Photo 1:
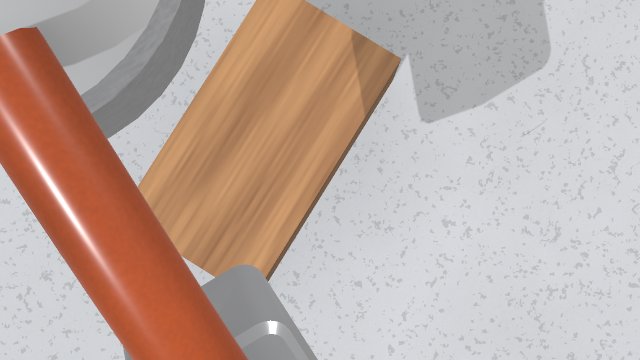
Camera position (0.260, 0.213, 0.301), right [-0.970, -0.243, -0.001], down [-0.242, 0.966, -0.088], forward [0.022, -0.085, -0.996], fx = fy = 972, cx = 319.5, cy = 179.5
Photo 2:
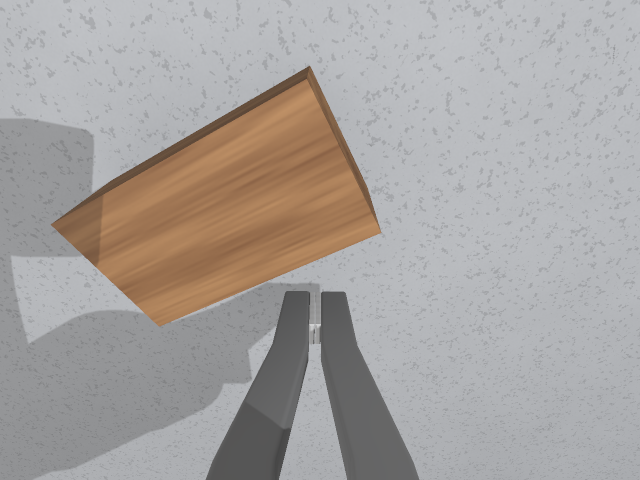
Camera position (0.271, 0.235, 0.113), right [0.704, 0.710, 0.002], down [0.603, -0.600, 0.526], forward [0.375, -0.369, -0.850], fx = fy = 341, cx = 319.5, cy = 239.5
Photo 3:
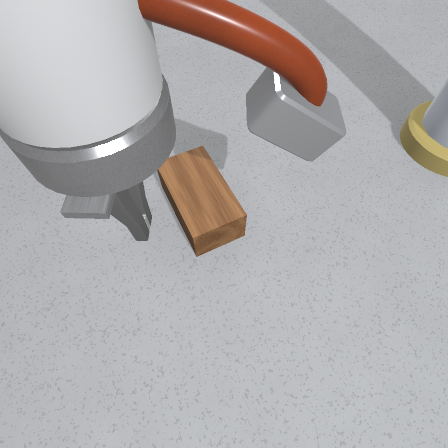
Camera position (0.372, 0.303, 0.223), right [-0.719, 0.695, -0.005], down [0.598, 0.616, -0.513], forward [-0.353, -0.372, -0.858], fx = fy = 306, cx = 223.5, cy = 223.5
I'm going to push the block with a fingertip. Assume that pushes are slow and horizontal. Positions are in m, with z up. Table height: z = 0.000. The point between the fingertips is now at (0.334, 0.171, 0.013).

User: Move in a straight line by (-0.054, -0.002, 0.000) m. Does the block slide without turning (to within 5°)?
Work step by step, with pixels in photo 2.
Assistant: The push goes from (315, 301) to (195, 216).
In photo 2, it goes mostly left.
The center of mass is at (230, 203). Projected to the push's height, it's at (232, 199).
The push's line passes below the center of mass.
Pushing left, below the center of mass, turns it clockwise.
Answer: No.

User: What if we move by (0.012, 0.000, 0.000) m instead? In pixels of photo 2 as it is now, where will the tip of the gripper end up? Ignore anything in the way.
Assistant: (337, 317)
